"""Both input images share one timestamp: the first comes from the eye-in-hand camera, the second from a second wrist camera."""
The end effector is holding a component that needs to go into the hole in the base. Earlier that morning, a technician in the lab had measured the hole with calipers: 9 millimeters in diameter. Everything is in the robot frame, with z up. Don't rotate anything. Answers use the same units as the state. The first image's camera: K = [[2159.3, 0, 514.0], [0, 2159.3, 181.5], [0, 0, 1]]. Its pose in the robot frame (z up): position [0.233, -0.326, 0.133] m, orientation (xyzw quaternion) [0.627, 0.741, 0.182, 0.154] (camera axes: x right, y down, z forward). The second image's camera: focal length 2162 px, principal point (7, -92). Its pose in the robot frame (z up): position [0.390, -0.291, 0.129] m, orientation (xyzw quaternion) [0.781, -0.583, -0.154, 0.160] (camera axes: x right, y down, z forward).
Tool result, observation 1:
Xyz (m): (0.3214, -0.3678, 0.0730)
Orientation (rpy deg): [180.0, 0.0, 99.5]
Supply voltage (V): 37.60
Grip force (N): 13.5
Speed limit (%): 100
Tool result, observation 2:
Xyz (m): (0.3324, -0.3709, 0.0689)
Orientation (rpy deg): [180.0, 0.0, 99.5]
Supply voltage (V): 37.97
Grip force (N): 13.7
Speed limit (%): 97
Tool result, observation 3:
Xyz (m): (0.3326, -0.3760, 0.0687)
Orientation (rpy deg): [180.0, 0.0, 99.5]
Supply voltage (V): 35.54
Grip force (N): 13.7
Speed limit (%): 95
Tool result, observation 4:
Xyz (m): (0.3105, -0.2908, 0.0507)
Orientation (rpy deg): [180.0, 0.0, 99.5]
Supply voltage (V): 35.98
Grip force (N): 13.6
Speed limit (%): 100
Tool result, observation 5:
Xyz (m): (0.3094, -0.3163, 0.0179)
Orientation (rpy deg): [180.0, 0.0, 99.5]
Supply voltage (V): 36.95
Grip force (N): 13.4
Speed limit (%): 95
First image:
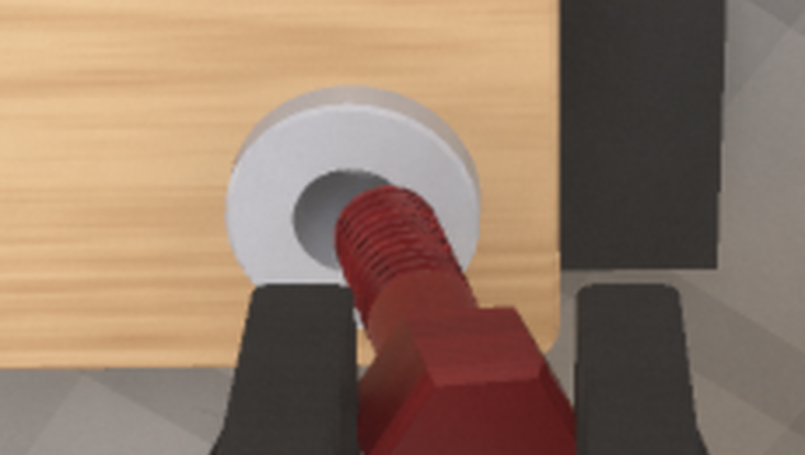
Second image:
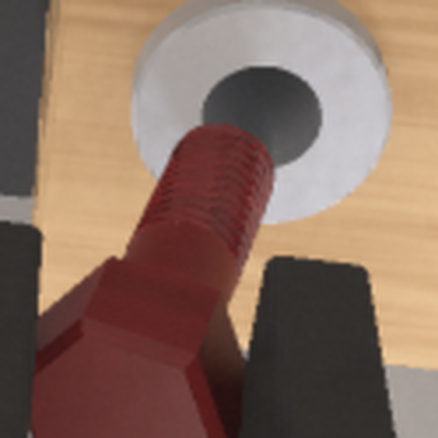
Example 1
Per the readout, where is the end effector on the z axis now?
0.0179 m
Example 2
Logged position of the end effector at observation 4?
(0.3105, -0.2908, 0.0507)
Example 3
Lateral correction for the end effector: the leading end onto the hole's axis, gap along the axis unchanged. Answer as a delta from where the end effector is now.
(0.0022, -0.0024, 0.0000)
